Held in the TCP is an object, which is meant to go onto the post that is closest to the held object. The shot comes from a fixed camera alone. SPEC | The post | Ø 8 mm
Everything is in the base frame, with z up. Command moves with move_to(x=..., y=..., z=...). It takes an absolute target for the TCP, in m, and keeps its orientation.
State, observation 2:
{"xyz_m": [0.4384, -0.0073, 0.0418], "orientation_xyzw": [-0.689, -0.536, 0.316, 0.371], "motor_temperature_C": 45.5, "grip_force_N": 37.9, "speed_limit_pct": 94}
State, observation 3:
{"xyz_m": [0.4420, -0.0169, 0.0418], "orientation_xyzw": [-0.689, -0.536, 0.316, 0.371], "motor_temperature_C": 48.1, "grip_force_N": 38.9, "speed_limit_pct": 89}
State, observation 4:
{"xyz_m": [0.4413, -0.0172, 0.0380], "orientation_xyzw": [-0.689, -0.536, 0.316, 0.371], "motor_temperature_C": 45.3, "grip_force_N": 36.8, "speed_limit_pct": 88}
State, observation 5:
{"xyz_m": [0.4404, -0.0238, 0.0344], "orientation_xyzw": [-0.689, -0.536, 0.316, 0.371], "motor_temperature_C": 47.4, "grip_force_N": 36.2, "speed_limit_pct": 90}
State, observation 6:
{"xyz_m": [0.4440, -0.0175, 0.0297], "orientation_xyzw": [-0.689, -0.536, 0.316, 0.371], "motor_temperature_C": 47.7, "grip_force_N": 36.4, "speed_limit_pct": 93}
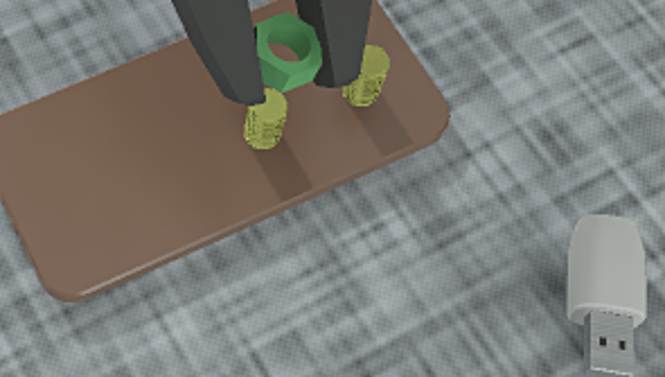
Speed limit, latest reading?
93%

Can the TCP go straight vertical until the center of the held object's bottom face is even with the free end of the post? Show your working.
Now at [0.4440, -0.0175, 0.0297]
Move by [0.0000, 0.0000, -0.0131]
x: 0.4440 + 0.0000 = 0.4440
y: -0.0175 + 0.0000 = -0.0175
z: 0.0297 - 0.0131 = 0.0166
=> move_to(x=0.4440, y=-0.0175, z=0.0166)

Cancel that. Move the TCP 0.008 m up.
move_to(x=0.4440, y=-0.0175, z=0.0377)

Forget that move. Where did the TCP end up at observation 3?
[0.4420, -0.0169, 0.0418]
